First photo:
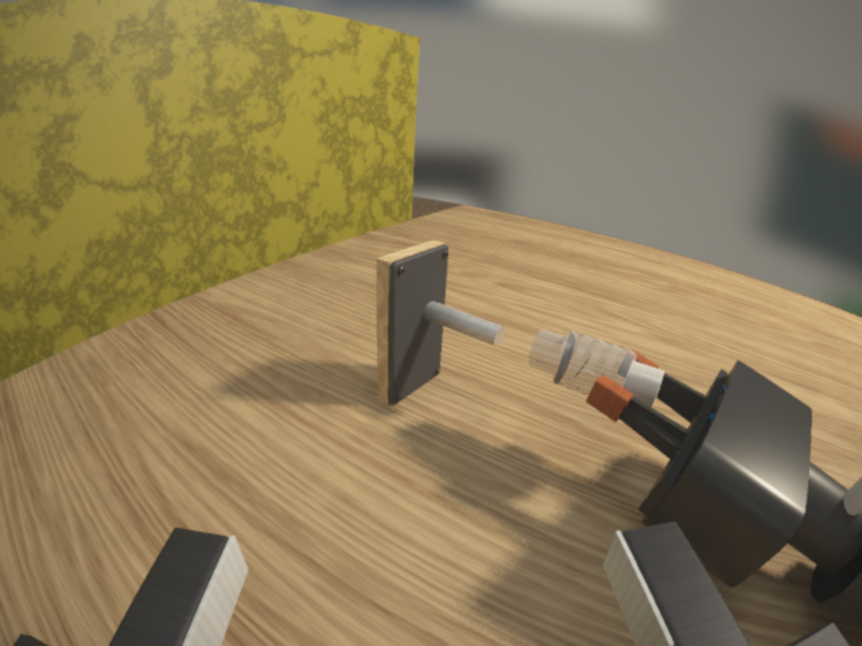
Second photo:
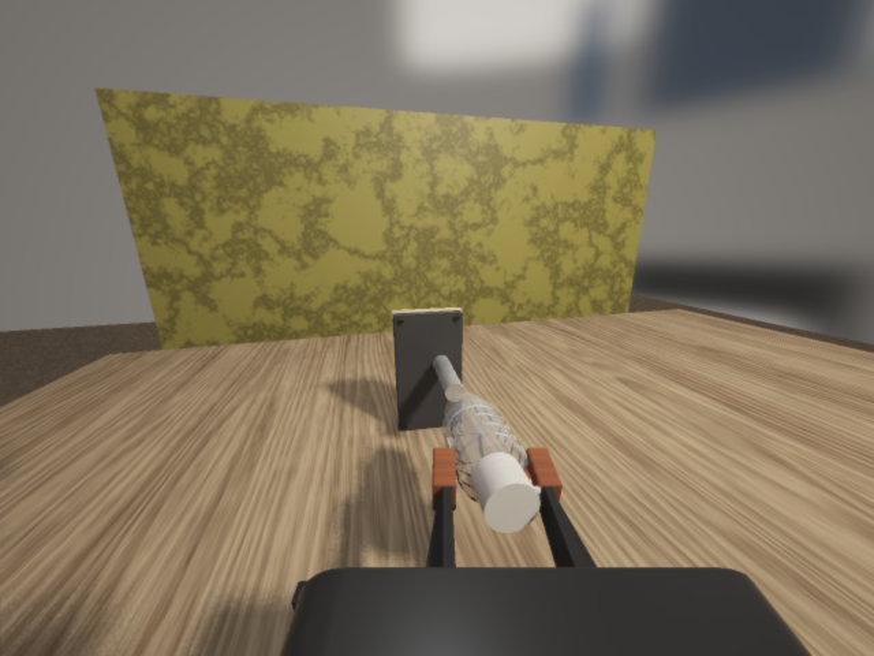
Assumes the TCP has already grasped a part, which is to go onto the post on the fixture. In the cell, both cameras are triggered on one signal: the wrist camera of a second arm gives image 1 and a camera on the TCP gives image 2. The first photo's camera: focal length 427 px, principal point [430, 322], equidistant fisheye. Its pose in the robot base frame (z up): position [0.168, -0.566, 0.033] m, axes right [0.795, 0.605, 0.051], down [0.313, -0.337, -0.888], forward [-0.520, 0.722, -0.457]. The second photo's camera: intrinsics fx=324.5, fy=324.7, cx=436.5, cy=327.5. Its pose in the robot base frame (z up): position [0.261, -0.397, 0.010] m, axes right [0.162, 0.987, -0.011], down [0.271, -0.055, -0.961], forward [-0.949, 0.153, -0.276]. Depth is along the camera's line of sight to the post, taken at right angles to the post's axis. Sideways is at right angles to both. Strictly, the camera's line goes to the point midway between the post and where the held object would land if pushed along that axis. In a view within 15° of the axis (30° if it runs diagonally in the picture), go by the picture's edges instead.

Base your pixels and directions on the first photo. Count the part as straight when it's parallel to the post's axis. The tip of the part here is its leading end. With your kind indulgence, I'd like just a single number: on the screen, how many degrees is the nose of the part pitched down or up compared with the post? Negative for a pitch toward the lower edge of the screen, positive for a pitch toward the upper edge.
-2°

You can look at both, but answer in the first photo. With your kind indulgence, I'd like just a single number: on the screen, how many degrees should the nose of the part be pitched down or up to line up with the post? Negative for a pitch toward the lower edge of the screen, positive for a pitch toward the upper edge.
+2°

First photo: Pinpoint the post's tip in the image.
[499, 336]

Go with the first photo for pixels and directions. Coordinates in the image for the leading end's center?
[537, 348]

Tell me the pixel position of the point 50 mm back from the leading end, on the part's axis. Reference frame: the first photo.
[616, 375]

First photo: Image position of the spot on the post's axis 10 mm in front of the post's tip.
[513, 342]

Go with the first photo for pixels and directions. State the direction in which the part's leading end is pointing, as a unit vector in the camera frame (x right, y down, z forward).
[-0.79, -0.28, 0.54]

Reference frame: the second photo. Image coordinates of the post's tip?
[455, 392]

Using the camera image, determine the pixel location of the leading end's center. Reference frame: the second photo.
[463, 410]

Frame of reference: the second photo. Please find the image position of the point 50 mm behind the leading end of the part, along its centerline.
[490, 464]

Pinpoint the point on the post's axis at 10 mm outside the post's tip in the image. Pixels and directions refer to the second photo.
[458, 400]

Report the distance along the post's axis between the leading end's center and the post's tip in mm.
25.7 mm

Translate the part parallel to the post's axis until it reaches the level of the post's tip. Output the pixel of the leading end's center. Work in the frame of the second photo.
[454, 390]

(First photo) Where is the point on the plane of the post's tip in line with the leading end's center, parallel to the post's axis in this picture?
[499, 334]
